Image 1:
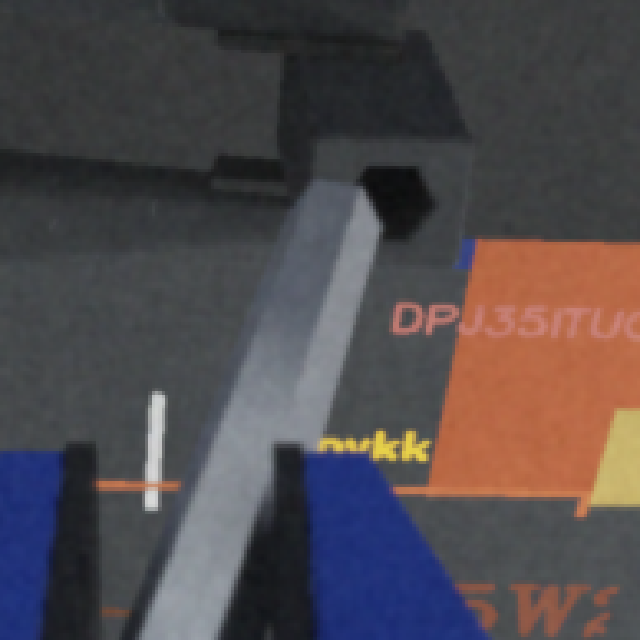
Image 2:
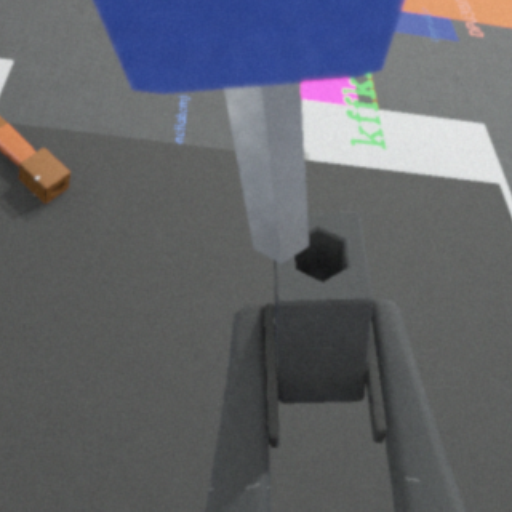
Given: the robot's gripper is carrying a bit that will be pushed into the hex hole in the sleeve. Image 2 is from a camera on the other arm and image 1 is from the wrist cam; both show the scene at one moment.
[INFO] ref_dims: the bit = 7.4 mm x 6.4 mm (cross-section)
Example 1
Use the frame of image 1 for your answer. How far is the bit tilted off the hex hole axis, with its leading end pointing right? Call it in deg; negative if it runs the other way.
13
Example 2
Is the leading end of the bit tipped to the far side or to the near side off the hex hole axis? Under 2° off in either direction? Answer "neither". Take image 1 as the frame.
far side
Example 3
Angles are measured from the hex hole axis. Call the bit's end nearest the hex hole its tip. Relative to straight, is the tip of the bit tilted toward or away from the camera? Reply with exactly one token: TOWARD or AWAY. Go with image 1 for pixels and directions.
AWAY
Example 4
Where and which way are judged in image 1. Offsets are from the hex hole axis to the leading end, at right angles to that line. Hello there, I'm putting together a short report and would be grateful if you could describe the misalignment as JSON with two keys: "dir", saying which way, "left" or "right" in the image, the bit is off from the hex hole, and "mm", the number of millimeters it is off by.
{"dir": "left", "mm": 4.4}
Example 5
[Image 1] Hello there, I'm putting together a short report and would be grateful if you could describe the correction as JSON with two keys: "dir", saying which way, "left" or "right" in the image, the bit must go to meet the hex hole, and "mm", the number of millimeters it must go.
{"dir": "right", "mm": 4.4}
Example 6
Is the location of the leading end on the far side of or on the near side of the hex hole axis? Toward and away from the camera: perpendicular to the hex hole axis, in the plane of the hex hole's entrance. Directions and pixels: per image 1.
near side
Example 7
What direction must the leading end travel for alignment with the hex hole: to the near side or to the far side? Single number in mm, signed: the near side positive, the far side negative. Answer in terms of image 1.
-7.3
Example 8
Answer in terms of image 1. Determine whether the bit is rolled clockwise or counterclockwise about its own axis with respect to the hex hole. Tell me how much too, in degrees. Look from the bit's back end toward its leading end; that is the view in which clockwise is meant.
0°
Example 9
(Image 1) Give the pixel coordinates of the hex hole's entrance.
(387, 204)
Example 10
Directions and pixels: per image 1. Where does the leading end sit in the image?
(334, 218)
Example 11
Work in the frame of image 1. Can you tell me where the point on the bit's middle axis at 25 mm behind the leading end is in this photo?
(282, 373)
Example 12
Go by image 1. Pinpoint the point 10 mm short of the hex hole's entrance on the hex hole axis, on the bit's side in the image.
(405, 261)
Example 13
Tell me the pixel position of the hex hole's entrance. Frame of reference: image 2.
(320, 254)
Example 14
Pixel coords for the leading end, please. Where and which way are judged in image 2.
(280, 232)
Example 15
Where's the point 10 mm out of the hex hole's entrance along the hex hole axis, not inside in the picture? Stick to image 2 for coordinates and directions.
(321, 204)
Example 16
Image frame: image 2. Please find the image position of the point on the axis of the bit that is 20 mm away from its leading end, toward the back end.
(271, 149)
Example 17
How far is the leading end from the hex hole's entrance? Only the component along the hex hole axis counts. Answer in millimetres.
13.3 mm
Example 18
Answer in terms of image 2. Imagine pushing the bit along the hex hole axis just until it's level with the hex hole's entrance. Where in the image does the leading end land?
(281, 301)
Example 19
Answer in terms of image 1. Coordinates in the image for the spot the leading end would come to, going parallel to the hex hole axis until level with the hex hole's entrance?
(315, 144)
